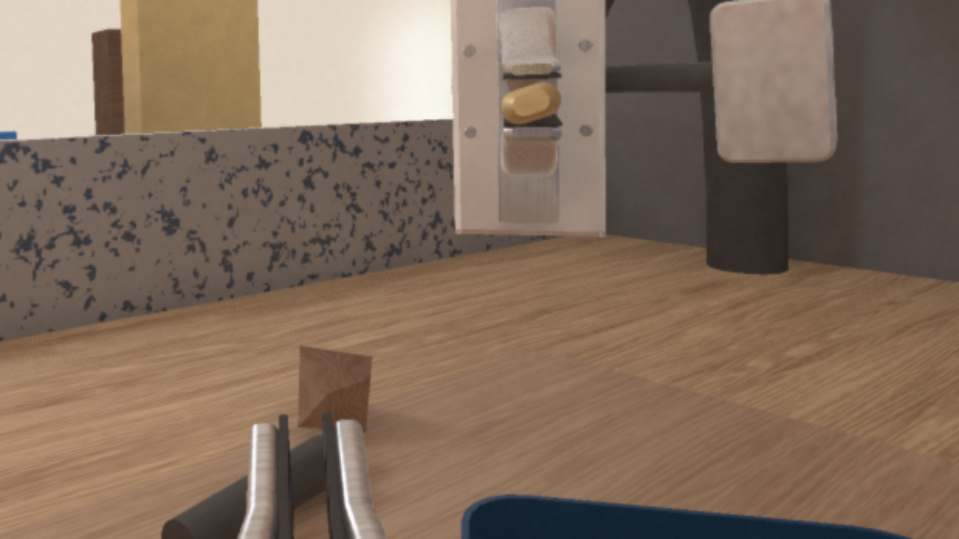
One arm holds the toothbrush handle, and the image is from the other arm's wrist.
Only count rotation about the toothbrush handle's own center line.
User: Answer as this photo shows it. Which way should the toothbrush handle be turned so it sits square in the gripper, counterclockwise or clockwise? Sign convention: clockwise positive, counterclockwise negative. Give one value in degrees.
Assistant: 17
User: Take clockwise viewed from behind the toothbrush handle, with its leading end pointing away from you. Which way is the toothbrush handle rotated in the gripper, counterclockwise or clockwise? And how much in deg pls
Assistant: 17° clockwise
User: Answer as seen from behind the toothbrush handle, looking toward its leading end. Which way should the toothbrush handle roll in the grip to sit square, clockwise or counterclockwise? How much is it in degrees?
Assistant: 17° counterclockwise
